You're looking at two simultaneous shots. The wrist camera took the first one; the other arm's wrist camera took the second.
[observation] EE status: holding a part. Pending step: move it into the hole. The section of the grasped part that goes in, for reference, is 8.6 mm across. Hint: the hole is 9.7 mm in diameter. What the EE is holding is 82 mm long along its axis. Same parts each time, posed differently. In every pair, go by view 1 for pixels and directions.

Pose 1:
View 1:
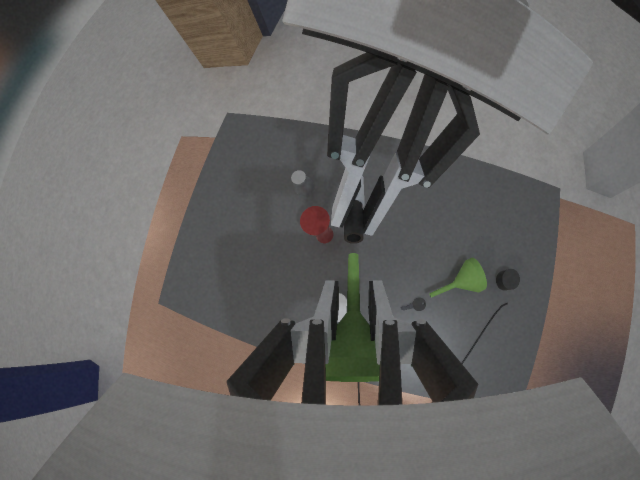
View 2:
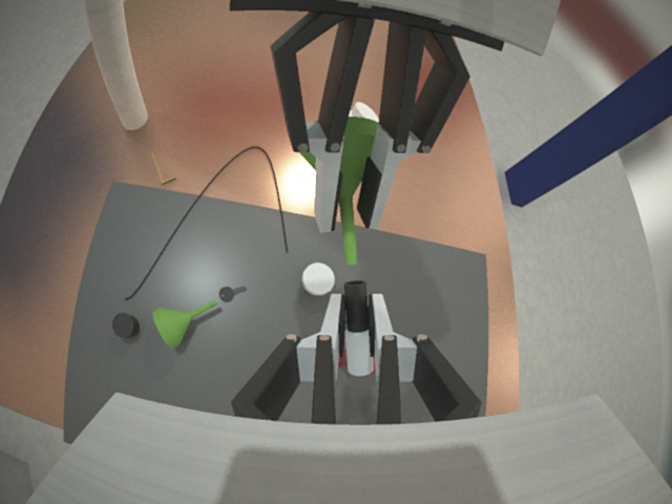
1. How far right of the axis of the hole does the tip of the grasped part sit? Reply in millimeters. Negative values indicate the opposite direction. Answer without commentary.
-0.3
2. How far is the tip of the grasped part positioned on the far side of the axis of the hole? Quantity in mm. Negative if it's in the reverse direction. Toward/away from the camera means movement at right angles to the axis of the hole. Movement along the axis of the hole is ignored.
5.0
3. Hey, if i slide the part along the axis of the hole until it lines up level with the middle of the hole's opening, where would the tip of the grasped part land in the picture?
(353, 242)
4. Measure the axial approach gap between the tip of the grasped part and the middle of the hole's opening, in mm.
10.7 mm

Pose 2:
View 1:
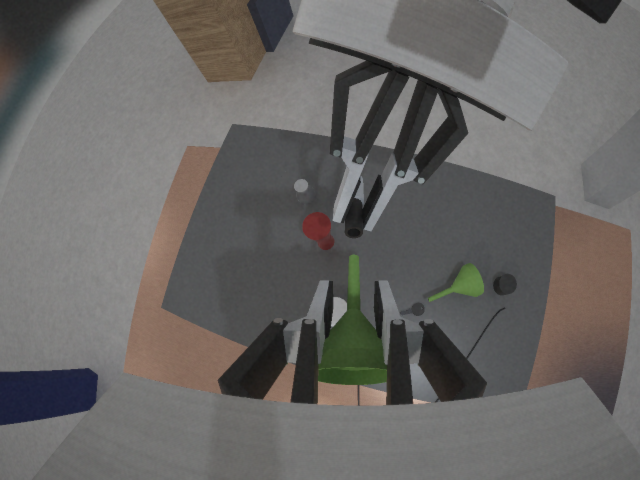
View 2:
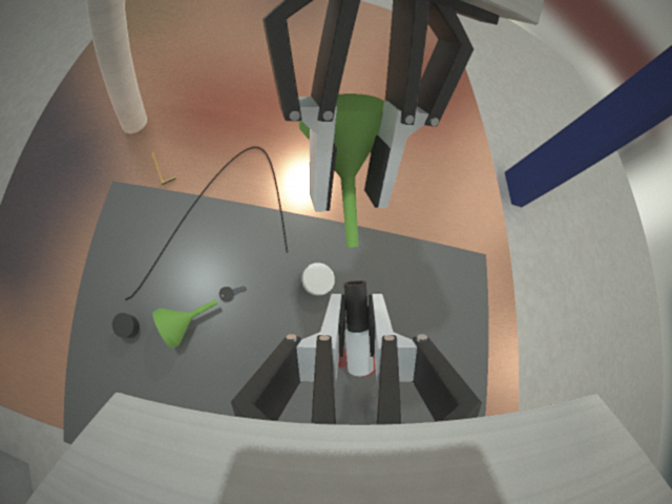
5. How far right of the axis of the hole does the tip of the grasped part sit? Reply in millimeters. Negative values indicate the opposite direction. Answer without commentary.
0.0
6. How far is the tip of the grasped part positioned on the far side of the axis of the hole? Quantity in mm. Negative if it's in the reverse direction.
0.0
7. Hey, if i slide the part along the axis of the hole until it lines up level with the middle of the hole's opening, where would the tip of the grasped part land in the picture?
(353, 232)
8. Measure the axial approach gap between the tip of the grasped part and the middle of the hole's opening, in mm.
21.9 mm

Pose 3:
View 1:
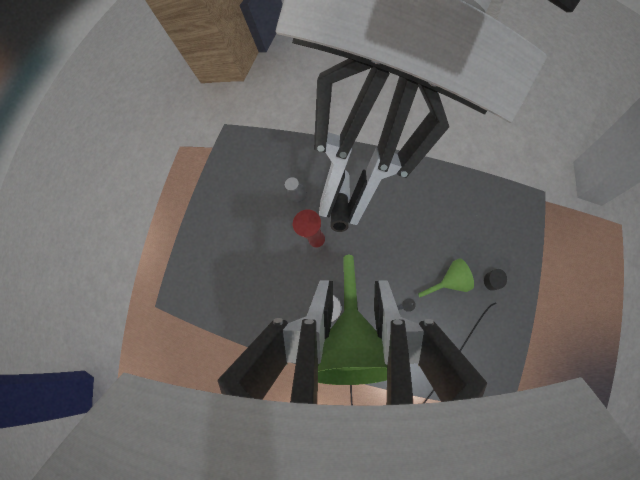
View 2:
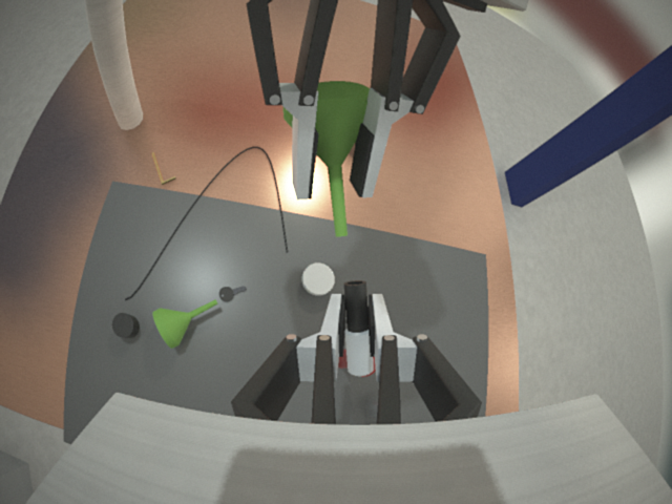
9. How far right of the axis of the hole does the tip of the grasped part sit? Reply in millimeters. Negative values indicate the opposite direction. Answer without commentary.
6.4
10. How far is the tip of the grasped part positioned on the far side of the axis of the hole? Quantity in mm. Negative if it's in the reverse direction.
-0.8
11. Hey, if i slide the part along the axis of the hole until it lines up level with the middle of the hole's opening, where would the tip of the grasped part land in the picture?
(348, 225)
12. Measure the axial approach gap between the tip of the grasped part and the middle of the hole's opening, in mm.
28.7 mm

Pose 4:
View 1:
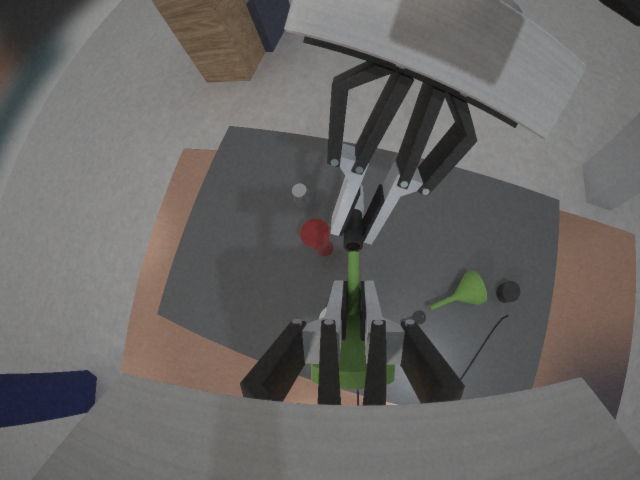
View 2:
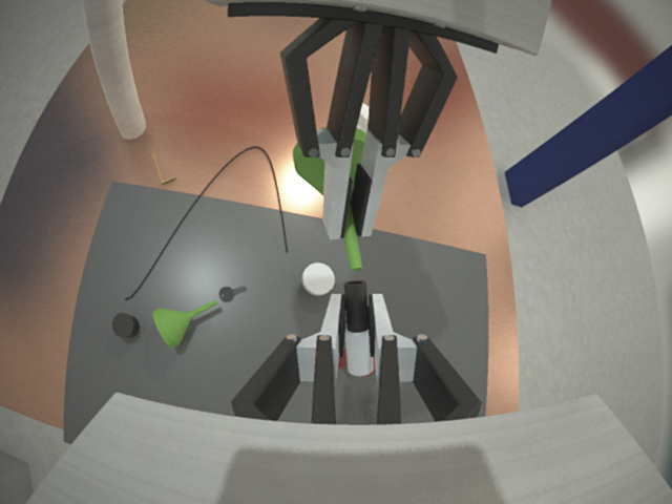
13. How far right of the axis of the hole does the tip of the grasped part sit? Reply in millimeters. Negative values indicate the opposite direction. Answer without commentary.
0.3
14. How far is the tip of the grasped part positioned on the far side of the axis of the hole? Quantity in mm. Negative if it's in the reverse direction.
-5.5
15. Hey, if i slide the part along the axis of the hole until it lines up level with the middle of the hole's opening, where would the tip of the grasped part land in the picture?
(353, 241)
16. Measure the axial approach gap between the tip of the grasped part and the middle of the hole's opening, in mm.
9.1 mm

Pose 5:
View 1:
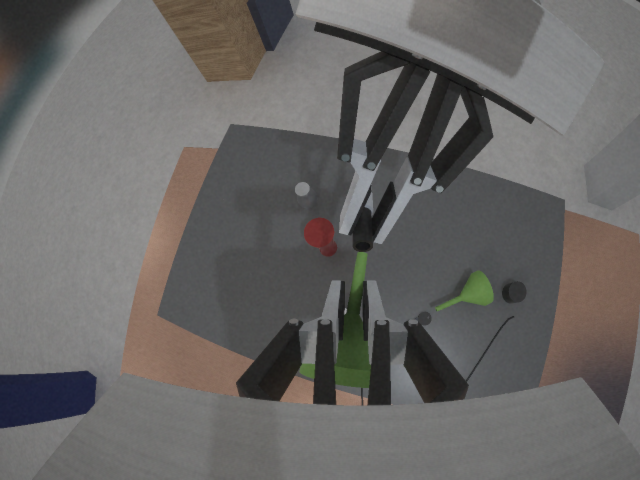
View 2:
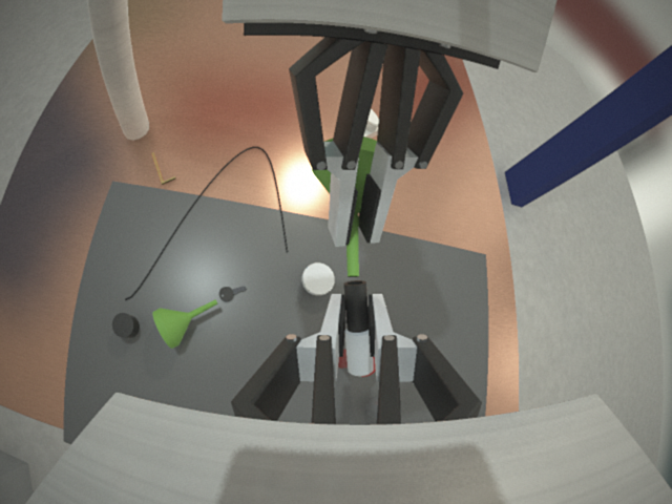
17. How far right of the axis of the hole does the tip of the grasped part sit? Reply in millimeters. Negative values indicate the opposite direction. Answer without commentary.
-0.4
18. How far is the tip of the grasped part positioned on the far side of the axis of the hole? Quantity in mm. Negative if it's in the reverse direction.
3.7
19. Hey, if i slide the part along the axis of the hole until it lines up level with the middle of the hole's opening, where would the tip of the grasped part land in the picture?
(362, 249)
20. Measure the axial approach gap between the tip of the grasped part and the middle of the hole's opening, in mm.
3.2 mm

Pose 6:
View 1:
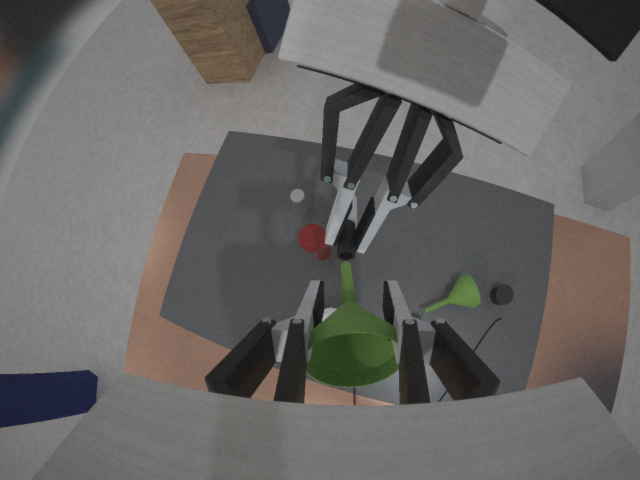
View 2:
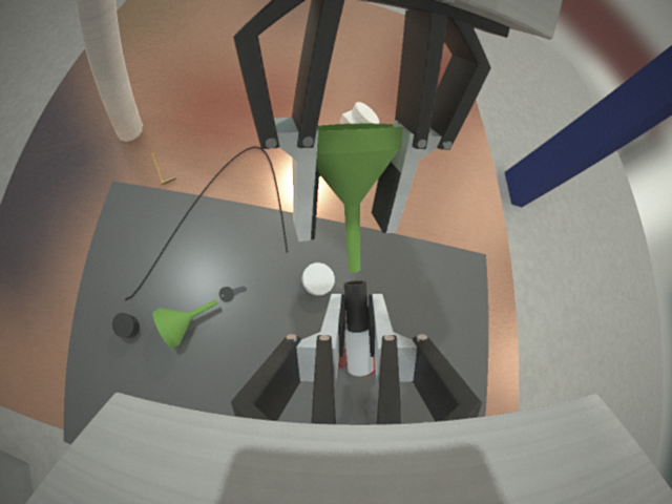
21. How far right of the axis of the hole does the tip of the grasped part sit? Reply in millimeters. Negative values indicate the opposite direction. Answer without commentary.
0.0
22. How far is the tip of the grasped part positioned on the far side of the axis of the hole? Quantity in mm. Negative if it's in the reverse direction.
0.0
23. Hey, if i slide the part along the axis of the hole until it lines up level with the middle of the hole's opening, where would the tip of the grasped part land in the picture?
(346, 255)
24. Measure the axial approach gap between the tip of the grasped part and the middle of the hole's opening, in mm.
8.1 mm
